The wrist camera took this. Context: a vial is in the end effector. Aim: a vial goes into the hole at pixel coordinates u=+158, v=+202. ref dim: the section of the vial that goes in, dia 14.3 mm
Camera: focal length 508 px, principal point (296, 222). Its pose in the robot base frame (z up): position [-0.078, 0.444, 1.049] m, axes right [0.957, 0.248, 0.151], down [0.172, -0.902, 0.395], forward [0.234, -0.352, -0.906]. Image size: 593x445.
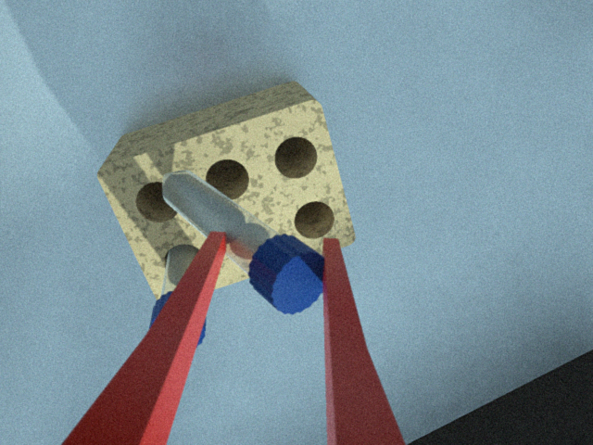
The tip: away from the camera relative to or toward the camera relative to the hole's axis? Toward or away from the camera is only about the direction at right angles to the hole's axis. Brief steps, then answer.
Tip at (167, 177), hole at (158, 202)
Gap along the axis ≈ 1.0 mm
Pushed straight in, it lands at (167, 177)
Its miss has a component of 26.8 px toward the camera
Scale that way ≈ 2.48 px/mm
Offset = 26.8 / 2.48 = 10.8 mm
Final answer: toward
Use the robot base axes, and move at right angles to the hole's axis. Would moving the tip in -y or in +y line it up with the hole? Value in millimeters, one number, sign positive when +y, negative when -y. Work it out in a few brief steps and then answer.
Move right ≈ -0.9 mm, along [1.00, -0.08, 0.00]
Move away from the camera ≈ 10.8 mm, along [-0.08, -1.00, 0.00]
y: -0.9 × -0.08 + 10.8 × -1.0 = -10.7 mm
Final answer: -10.7
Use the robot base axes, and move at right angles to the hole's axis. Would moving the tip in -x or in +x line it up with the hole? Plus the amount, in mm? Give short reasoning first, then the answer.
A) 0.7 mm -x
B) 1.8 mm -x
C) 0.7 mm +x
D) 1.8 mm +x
Move right ≈ -0.9 mm, along [1.00, -0.08, 0.00]
Move away from the camera ≈ 10.8 mm, along [-0.08, -1.00, 0.00]
x: -0.9 × 1.0 + 10.8 × -0.08 = -1.8 mm
Final answer: B
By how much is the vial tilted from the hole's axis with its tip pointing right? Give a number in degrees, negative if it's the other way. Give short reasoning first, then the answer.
Tip at (167, 177)
50 mm back along its center line: (232, 229)
If it were straight, that would be at (153, 233)
The difference has a component of 76.7 px right
At about 3.46 px/mm, that's 76.7 / 3.46 = 22.2 mm
Its rear end leans asin(22.2 / 50) = 26° that way, so its tip points left
Final answer: -26
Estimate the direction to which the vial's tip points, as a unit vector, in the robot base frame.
[-0.45, -0.06, -0.89]
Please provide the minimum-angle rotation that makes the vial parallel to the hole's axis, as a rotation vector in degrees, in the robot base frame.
[4, -27, 0]
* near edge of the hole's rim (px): (163, 182)
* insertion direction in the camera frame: [-0.15, -0.40, 0.91]
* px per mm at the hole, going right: 2.7
